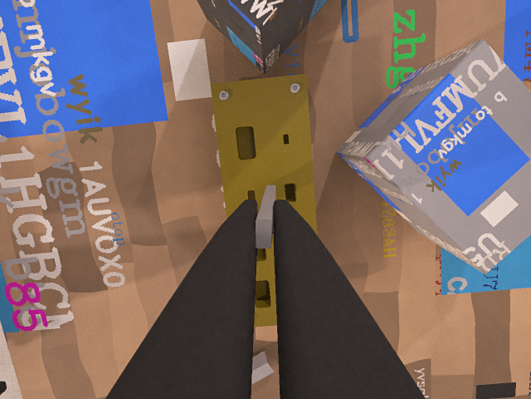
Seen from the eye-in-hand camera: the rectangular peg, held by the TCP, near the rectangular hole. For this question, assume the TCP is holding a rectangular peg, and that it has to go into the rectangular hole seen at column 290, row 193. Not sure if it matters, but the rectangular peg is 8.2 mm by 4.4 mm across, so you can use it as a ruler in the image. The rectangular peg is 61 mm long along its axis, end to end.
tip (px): [270, 193]
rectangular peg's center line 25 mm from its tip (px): [268, 205]
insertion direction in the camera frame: [0.02, -0.19, 0.98]
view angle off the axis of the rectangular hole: 10.3°
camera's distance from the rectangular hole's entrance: 14.4 cm
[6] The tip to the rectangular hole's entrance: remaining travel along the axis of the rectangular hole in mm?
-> Unclear from nearly end-on: roughly 0 to 4 mm. A look from the side would settle it.
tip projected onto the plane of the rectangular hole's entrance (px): [270, 193]
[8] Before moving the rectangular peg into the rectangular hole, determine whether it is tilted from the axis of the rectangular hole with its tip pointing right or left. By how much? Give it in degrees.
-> 1.9° right
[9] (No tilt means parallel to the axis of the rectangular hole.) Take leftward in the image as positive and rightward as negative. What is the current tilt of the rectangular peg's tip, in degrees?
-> -1.9°
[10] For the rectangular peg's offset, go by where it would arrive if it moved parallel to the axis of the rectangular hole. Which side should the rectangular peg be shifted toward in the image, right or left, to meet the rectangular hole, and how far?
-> Right, 9 mm
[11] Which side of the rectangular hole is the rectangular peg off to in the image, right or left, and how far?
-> Left, 9 mm
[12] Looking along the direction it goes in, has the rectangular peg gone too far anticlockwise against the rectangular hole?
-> No
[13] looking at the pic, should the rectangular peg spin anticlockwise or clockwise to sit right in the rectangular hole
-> anticlockwise
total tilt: 2.0°
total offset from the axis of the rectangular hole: 9 mm
